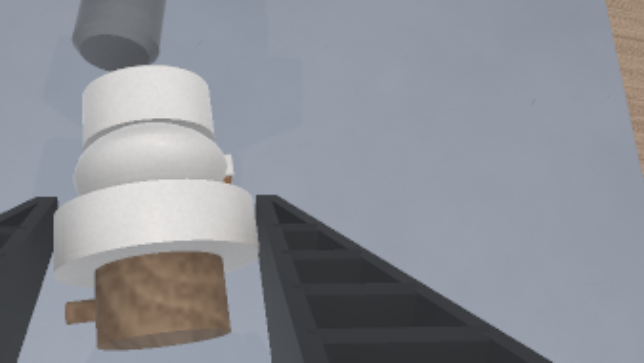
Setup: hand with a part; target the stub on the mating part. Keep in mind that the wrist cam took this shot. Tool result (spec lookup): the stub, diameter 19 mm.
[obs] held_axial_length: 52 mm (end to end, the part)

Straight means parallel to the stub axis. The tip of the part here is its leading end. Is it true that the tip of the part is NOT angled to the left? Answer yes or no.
no
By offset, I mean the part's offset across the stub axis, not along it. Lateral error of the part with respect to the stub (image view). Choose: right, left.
Right
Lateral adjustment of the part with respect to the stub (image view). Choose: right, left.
Left
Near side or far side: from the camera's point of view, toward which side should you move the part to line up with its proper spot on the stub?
Near side
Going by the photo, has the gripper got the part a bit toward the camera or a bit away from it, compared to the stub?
A bit away from the camera, 6 mm.
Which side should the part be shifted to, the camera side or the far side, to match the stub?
The camera side, 6 mm.
